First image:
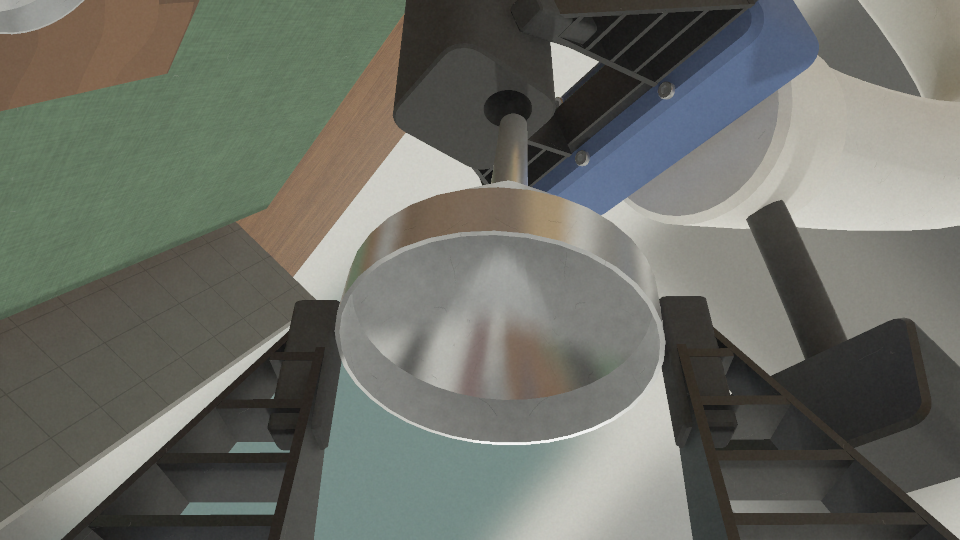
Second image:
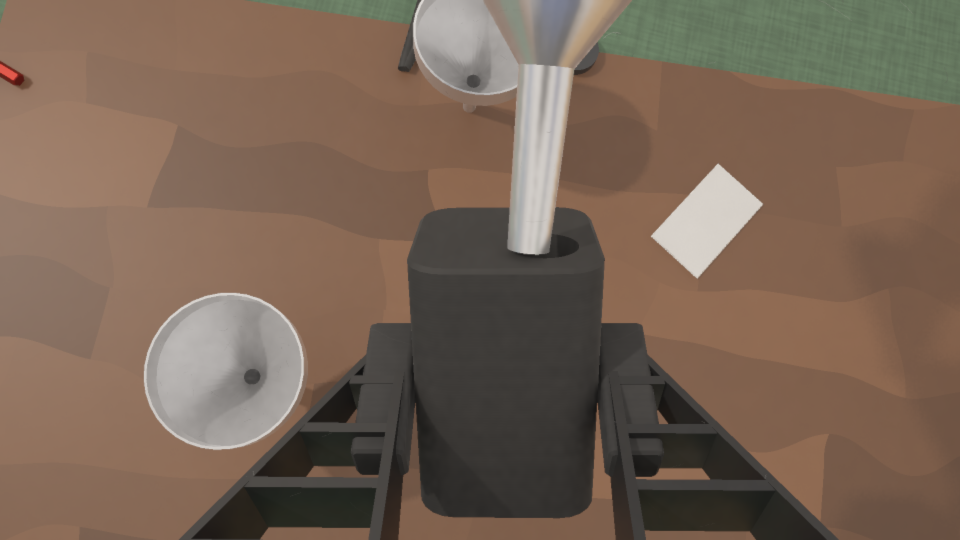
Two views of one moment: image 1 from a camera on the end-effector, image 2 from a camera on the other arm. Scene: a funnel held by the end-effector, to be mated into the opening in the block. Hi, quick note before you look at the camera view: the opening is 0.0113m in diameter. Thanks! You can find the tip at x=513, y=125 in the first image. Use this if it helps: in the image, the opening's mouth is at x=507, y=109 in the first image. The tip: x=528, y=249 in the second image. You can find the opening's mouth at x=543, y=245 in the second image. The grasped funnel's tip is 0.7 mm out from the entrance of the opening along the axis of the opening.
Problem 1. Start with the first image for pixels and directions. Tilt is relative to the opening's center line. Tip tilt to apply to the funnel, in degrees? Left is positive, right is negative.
+3°
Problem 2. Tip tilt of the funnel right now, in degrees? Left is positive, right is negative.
-3°
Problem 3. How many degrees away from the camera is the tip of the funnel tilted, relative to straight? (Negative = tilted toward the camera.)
10°
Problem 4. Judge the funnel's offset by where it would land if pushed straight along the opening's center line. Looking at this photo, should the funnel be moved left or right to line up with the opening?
It should be moved left.
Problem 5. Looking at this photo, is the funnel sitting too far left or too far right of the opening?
It's sitting too far right.
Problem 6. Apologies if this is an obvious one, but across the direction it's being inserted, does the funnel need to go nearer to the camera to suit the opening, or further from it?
nearer
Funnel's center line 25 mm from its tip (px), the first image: x=509, y=190
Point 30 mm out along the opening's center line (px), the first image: x=510, y=206
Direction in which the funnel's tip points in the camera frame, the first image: [0.07, -0.69, 0.72]
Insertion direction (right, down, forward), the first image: [0.01, -0.81, 0.59]
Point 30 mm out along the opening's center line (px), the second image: x=546, y=48
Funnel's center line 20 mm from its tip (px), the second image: x=541, y=116
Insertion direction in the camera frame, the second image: [0.02, 0.93, 0.38]
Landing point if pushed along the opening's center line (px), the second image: x=528, y=253
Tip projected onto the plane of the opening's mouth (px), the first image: x=513, y=123
